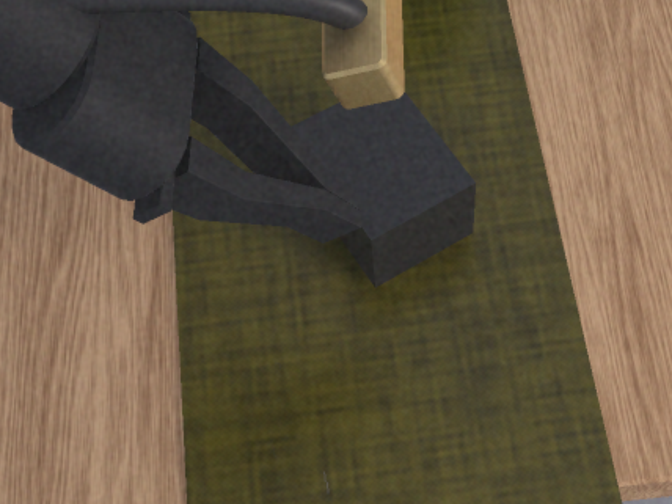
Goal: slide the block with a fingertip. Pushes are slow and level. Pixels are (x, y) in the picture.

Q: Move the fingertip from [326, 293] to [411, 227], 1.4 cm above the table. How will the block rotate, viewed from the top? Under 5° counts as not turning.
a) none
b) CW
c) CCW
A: c

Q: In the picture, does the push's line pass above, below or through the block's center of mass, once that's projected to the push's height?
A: Below it

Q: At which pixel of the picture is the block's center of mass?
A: [383, 181]

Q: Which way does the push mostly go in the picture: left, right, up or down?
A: right
